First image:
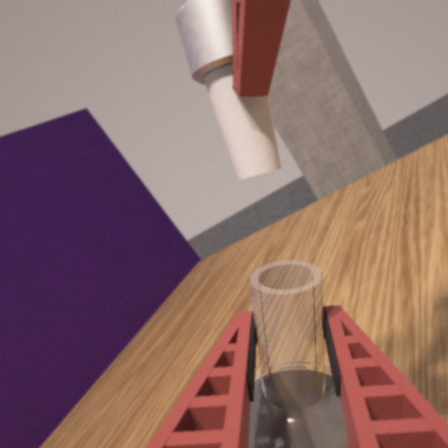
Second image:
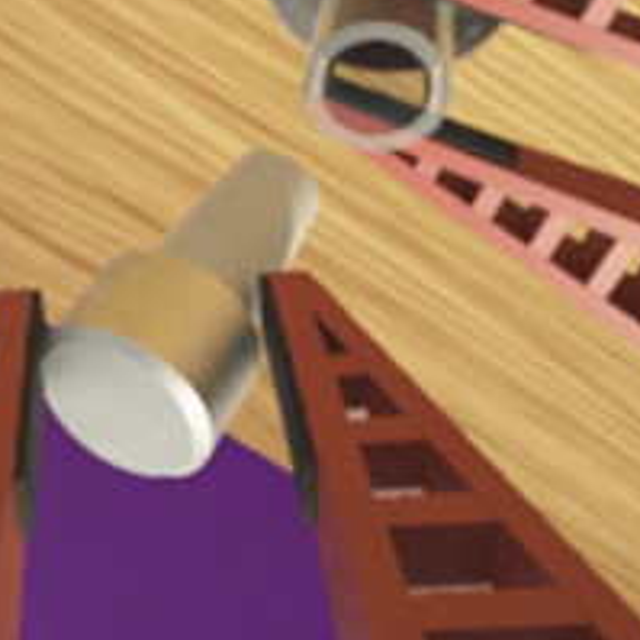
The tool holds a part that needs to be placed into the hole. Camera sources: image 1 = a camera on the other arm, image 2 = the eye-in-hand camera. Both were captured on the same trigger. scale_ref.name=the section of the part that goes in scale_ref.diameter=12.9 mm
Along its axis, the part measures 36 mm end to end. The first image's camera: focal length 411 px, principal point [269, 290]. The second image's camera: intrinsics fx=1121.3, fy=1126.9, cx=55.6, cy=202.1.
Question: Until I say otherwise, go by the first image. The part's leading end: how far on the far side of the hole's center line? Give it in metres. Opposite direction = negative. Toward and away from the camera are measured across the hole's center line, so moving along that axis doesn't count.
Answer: 0.0086
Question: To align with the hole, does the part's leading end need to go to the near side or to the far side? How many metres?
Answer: 0.0086 m to the near side
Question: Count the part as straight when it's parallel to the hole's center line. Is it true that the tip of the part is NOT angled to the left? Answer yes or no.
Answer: yes
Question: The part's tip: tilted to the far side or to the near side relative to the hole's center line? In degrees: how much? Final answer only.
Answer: 13° to the near side
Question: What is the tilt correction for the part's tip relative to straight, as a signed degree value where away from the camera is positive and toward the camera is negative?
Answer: +13°
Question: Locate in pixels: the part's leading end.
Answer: [259, 174]
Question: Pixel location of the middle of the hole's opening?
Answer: [285, 276]
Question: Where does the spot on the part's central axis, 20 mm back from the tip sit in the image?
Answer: [236, 84]
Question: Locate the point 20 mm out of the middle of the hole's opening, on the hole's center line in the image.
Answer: [280, 196]
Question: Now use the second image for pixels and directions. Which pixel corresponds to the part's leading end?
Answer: [273, 189]
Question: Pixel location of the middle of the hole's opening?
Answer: [375, 88]
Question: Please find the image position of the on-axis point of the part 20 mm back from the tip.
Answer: [193, 301]
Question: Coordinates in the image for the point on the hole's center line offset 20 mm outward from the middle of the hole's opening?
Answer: [364, 170]
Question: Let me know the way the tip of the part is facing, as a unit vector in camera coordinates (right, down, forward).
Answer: [0.53, -0.57, 0.63]
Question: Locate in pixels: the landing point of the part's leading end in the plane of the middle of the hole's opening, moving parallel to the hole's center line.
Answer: [297, 94]
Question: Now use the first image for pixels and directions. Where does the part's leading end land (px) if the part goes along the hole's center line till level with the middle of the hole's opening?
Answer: [268, 262]
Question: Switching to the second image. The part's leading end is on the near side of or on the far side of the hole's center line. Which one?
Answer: far side
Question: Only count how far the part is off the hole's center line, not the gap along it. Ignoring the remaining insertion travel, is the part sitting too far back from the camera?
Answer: Yes.
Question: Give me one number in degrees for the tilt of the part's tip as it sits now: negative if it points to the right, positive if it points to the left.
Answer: -15°
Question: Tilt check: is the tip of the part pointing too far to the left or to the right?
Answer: right
